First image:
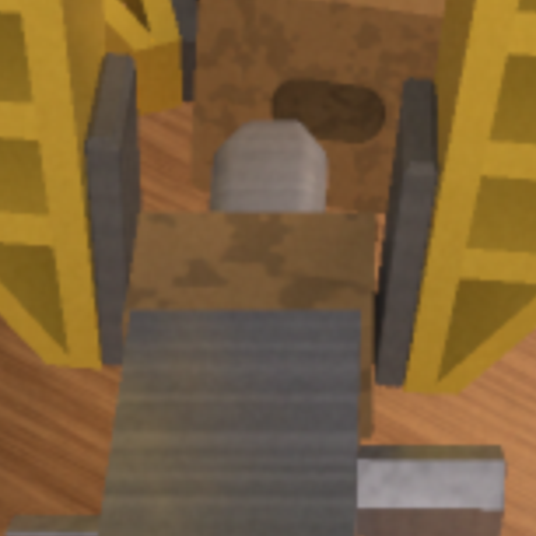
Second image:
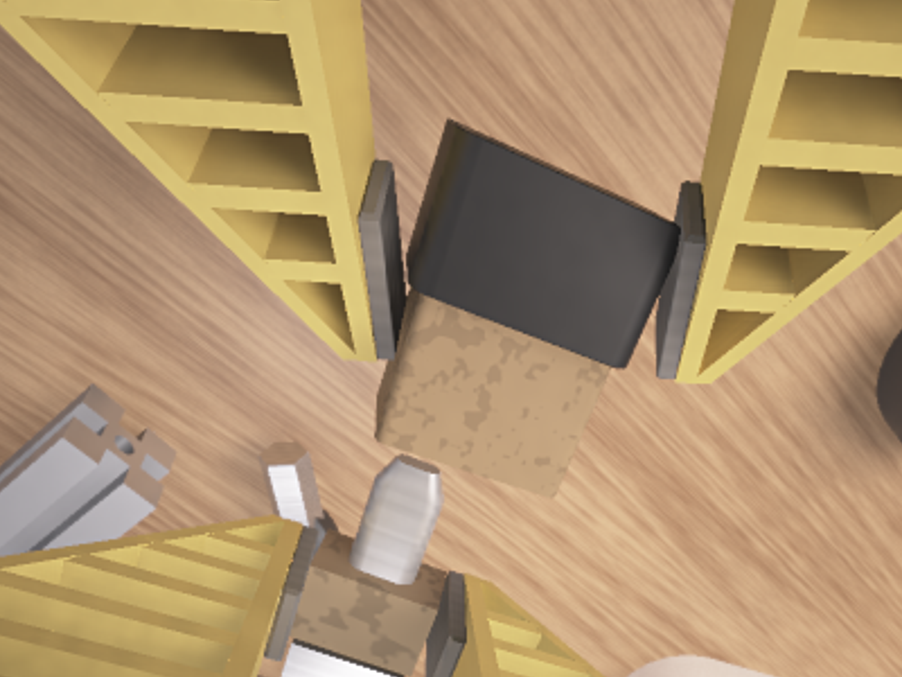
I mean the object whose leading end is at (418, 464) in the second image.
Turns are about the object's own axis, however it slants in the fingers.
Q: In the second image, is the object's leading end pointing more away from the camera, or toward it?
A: Toward

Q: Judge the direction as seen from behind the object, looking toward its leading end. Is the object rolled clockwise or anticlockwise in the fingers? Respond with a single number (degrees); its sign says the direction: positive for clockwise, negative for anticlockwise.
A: -6
